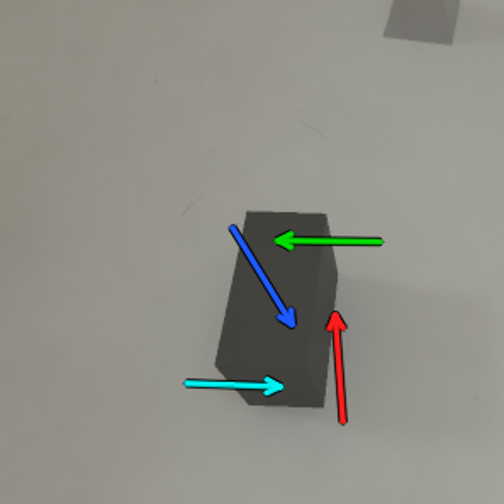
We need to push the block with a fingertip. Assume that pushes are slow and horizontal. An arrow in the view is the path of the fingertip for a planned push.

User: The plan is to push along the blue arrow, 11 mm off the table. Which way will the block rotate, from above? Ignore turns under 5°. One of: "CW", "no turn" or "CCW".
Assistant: CW
